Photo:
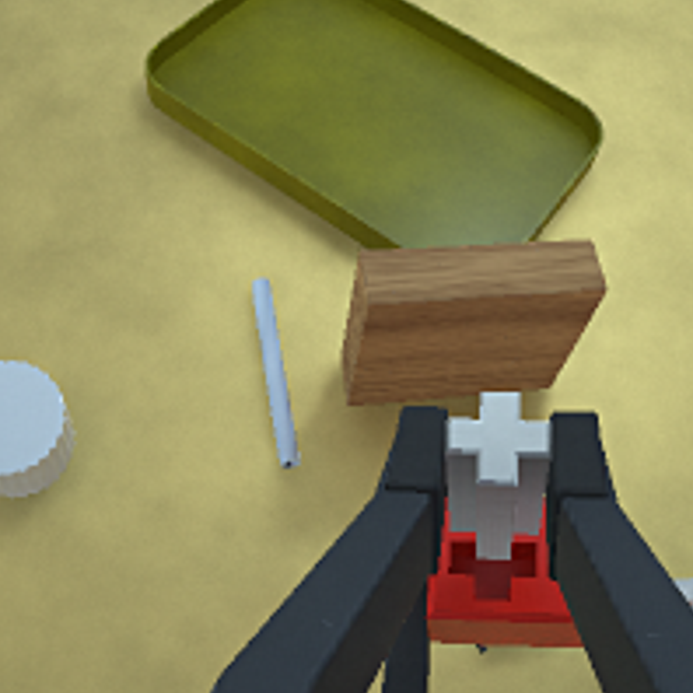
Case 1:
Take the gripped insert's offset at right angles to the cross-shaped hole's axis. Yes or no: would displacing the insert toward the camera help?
Yes
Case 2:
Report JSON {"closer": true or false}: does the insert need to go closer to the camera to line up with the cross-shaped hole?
{"closer": true}
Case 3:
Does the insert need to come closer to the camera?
Yes.
